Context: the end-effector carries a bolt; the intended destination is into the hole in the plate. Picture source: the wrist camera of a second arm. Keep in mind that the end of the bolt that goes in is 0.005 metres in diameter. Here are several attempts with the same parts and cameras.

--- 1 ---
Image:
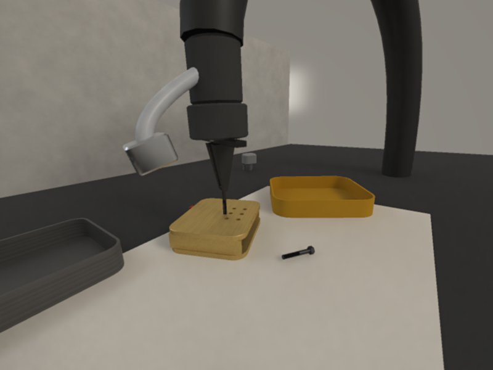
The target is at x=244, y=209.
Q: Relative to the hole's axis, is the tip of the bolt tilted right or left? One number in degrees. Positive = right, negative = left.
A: 0.0
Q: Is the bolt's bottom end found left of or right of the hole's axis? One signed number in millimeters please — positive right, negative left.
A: -24.9
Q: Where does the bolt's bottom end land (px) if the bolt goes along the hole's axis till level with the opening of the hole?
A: x=225, y=214

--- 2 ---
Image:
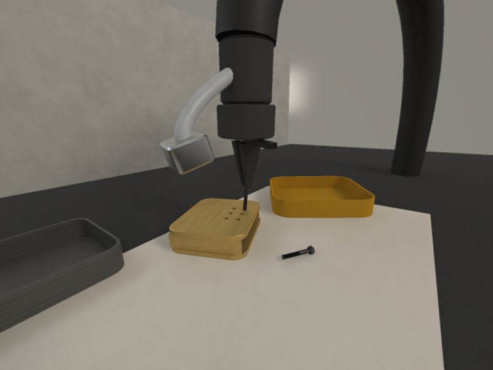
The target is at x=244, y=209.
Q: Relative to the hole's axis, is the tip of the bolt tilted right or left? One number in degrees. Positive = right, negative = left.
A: -5.9
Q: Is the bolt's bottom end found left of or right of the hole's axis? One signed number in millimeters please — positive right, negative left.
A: -0.2
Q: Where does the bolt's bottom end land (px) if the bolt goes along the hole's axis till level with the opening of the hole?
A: x=244, y=210

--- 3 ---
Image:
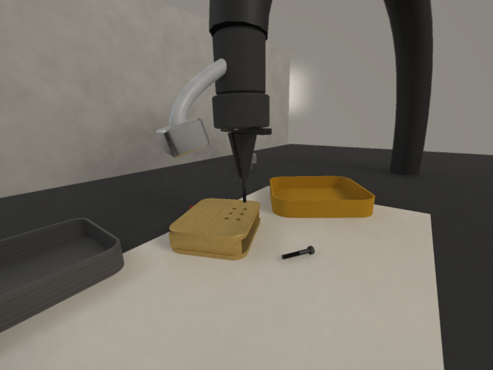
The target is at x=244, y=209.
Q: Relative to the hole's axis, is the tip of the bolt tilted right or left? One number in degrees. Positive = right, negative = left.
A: 0.0
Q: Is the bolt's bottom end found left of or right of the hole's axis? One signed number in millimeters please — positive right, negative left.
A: 0.0
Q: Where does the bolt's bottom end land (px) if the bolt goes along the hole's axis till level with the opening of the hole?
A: x=244, y=209

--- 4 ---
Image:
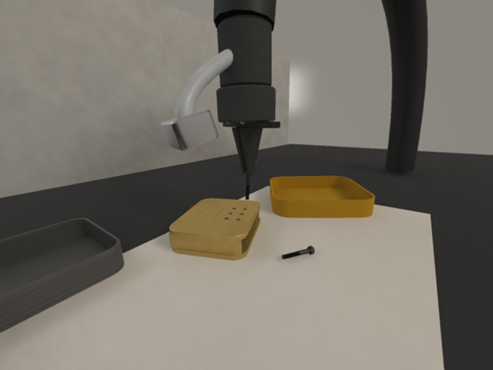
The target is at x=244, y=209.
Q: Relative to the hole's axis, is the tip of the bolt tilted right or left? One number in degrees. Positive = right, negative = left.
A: -4.4
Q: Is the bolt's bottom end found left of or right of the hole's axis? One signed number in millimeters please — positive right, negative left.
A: +3.3
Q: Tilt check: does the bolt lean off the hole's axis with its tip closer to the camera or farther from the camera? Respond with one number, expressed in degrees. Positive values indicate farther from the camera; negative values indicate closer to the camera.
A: -3.4
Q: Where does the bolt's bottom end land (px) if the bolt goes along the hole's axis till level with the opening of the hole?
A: x=247, y=211

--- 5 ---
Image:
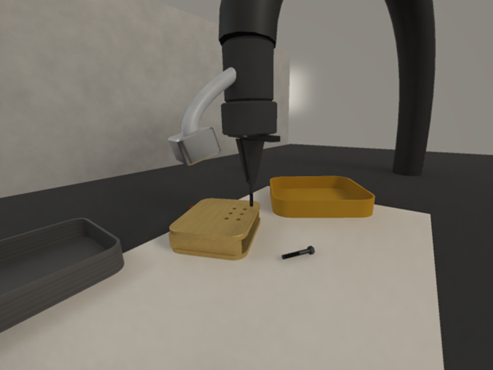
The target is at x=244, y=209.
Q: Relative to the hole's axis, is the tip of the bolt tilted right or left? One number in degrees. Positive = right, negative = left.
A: -0.4
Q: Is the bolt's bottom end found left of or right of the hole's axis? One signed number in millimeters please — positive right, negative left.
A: +8.7
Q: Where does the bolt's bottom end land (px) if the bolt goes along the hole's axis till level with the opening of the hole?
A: x=251, y=207

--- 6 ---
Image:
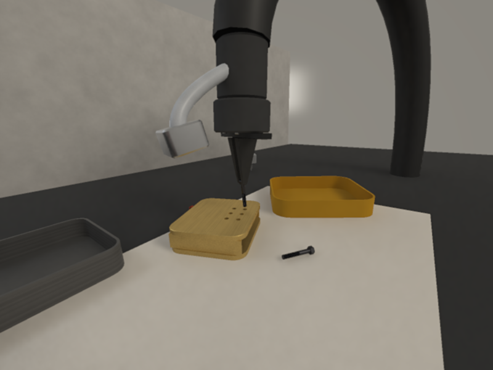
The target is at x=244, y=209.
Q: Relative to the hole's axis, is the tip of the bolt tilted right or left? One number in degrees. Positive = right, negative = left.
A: +3.7
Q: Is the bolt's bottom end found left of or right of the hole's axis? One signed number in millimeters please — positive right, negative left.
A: +0.2
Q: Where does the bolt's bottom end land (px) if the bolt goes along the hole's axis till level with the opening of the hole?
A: x=245, y=209

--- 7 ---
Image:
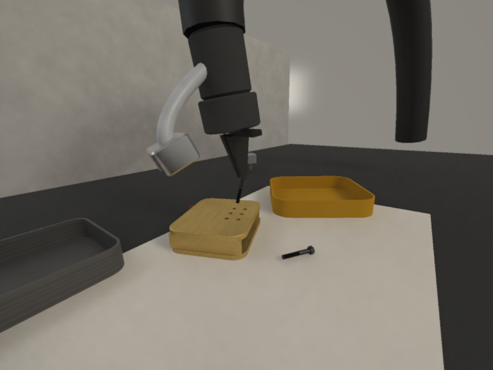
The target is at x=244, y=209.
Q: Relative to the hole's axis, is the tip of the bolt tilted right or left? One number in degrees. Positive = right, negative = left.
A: -14.2
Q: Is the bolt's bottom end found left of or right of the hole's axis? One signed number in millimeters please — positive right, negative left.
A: -9.2
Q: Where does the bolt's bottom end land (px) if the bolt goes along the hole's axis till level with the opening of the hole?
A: x=237, y=211

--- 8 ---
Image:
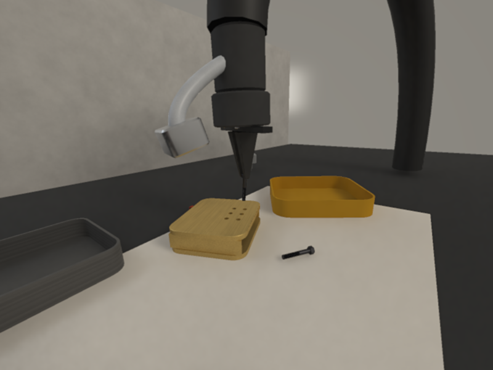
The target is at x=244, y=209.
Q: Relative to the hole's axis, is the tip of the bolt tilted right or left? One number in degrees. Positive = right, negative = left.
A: -4.4
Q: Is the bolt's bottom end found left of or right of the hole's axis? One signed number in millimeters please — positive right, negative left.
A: -1.1
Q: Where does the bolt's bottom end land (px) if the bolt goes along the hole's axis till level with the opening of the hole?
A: x=243, y=209
